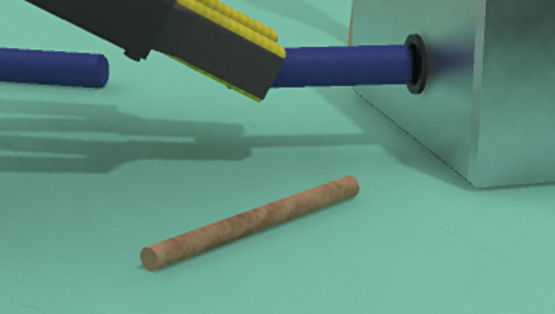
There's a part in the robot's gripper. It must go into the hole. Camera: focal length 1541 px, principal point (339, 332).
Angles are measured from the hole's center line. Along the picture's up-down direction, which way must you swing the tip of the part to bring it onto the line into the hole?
Upward

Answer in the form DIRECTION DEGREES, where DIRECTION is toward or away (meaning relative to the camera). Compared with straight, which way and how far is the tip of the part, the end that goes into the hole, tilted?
toward 9.0

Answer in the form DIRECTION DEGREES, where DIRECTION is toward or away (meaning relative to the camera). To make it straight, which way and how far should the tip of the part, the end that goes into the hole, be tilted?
away 9.0

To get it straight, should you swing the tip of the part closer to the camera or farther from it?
farther
